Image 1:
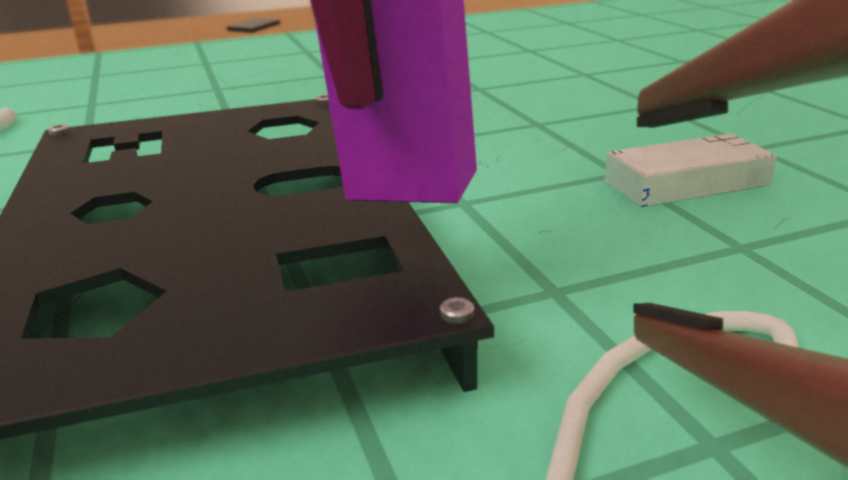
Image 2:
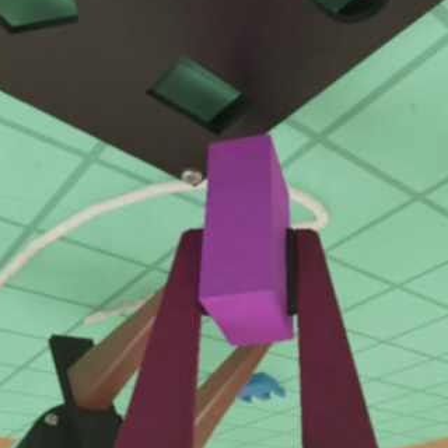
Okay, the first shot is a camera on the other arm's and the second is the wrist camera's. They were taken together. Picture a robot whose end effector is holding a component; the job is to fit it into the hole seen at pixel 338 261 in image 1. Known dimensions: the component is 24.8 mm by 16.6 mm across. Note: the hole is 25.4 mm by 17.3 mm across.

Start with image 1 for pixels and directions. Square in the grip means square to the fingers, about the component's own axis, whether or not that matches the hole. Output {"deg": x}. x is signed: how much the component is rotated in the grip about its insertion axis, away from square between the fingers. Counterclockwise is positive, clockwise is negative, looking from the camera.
{"deg": 13.1}

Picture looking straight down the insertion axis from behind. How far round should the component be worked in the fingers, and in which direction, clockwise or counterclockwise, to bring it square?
13.1° clockwise

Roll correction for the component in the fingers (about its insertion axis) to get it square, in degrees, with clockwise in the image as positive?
13.1°

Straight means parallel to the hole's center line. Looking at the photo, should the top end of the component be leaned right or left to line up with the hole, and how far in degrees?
Right, 4.3°

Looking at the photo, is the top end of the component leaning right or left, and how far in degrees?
Left, 4.3°

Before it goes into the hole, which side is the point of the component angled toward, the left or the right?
It's angled toward the right.

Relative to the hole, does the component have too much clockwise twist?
Yes.

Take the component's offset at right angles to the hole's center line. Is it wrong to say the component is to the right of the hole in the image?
No

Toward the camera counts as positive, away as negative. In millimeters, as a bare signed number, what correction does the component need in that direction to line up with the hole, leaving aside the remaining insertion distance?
3.8
